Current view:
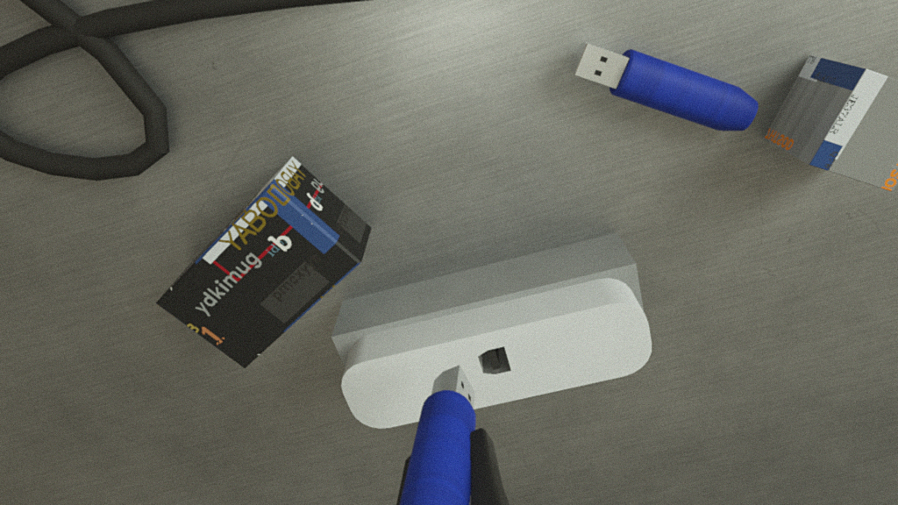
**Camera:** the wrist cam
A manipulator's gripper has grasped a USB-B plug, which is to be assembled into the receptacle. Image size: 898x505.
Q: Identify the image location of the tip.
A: x=453, y=383

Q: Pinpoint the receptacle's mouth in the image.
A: x=494, y=361

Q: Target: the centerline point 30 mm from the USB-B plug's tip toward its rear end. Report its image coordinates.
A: x=440, y=469

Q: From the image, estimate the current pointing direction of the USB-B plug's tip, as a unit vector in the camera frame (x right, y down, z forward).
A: [0.09, -0.32, 0.94]

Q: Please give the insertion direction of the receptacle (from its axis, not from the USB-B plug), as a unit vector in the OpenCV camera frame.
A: [0.00, -0.44, 0.90]

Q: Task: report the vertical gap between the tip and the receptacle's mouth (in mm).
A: 21.4 mm

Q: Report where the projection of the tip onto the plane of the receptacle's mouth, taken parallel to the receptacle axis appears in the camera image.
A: x=453, y=332

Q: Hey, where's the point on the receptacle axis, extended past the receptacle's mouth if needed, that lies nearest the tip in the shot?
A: x=500, y=415

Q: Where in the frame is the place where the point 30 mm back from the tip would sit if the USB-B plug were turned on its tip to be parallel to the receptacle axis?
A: x=454, y=485

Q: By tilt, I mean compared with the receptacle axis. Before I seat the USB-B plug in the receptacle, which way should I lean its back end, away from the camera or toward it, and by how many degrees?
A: Away from the camera, by 7 degrees.

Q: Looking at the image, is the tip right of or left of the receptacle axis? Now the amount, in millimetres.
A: left, 10.5 mm

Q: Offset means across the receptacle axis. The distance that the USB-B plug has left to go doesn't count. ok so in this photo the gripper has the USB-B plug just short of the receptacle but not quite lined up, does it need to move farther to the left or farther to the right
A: farther to the right

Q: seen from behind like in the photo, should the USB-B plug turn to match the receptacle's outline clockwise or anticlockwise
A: clockwise

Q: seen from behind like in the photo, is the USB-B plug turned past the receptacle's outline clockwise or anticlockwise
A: anticlockwise

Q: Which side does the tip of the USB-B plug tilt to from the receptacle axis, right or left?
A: right

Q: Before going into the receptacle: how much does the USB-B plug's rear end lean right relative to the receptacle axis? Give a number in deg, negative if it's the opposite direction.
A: -5

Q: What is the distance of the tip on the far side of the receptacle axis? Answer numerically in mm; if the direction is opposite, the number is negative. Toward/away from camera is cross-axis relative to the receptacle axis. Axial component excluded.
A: -10.3

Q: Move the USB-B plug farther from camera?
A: Yes
